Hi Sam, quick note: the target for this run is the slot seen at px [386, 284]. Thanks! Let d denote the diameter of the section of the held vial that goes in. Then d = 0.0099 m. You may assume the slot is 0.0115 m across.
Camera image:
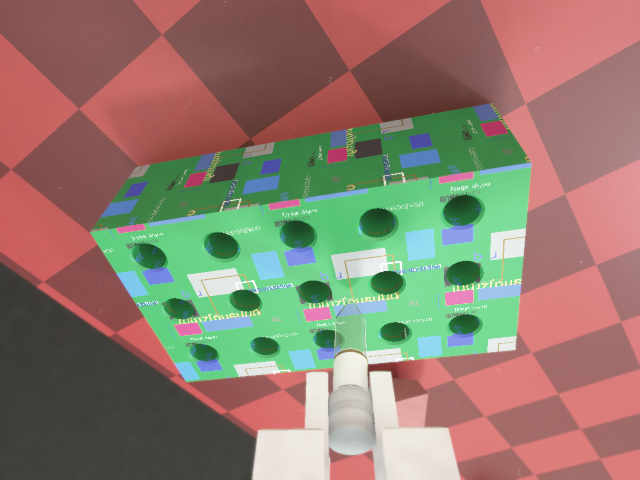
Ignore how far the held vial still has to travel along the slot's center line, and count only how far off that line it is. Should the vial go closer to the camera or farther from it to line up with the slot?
Closer
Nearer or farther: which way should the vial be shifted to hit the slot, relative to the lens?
Nearer
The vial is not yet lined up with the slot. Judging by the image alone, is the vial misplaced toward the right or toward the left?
Toward the left
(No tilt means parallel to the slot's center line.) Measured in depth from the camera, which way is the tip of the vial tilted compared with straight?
Away from the camera
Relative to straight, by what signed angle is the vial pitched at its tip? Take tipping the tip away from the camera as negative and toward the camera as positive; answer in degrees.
-4°
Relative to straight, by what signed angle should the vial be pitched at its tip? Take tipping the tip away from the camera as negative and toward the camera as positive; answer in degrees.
+4°
